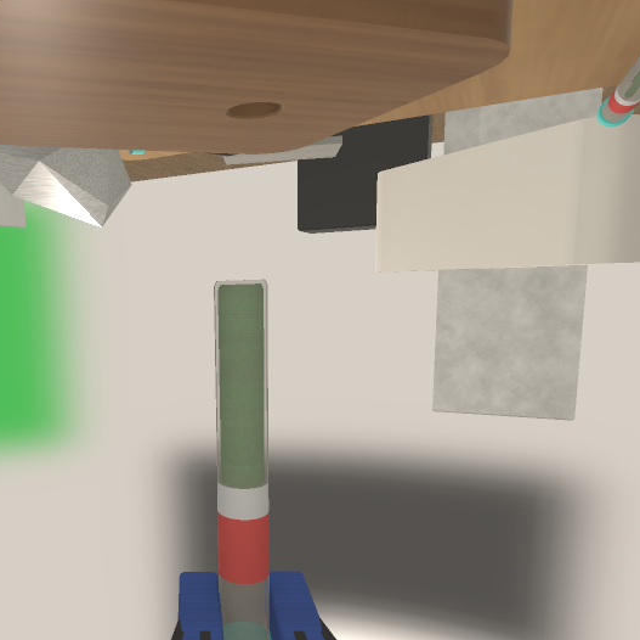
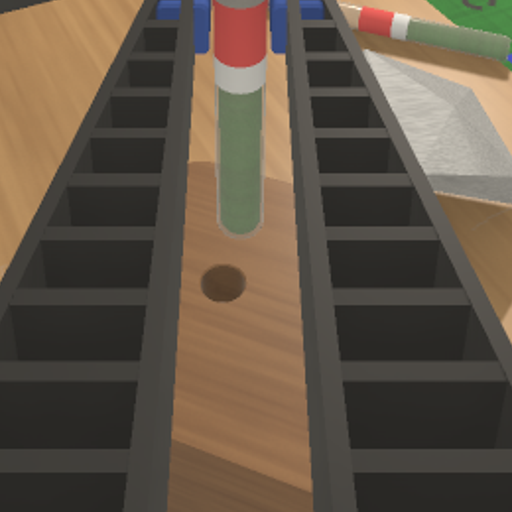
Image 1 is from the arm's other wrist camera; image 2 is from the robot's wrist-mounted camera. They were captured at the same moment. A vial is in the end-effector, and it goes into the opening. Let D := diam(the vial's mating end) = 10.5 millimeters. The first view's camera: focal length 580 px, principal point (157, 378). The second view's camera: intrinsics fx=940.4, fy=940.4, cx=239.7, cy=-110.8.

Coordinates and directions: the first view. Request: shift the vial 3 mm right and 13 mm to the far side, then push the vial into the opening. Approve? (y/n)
Yes. It's already straight, so go ahead.
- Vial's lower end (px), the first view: (240, 280)
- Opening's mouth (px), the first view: (254, 111)
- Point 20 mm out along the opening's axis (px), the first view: (255, 210)
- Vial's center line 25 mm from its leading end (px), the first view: (241, 404)
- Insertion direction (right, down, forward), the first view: [-0.03, -0.99, -0.16]
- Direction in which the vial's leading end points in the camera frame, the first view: [-0.03, -0.99, -0.16]
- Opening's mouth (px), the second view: (222, 282)
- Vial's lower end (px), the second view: (240, 222)
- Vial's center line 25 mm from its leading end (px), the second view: (240, 137)
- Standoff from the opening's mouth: 35 mm
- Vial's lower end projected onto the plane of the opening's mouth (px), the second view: (240, 326)
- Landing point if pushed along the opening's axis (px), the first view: (238, 92)

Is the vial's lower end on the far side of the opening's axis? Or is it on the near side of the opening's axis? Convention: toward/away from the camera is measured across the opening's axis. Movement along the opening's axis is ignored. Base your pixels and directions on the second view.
Near side

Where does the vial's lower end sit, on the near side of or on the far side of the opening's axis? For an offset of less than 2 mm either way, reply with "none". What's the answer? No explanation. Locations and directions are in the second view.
Near side
